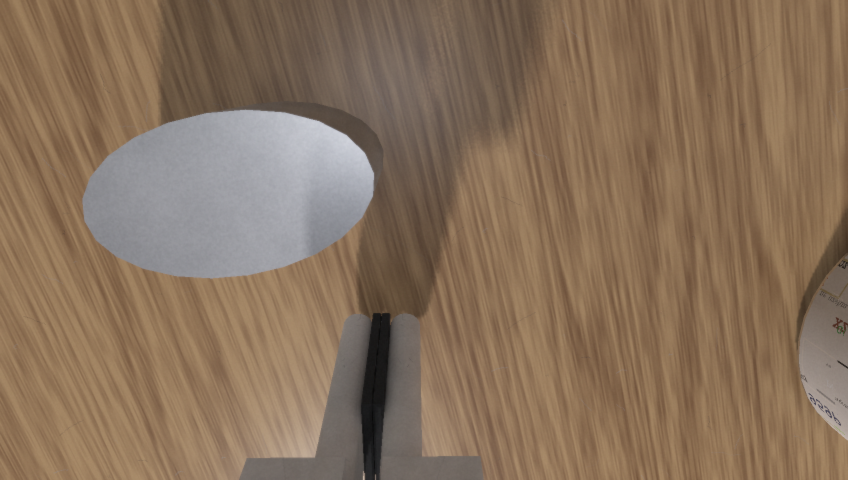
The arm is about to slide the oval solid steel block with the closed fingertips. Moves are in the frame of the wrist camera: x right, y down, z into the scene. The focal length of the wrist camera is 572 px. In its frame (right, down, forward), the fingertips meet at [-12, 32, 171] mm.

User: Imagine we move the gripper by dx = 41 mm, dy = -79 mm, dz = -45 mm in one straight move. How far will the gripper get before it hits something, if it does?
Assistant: All the way

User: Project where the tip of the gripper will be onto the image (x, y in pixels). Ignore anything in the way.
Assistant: [556, 27]

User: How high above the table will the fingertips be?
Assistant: 36 mm

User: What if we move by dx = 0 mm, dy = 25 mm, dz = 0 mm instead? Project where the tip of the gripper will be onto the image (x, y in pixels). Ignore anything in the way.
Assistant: [382, 430]

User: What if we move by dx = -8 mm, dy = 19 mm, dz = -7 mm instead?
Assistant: [352, 417]

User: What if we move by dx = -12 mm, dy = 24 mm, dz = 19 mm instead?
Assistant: [349, 406]
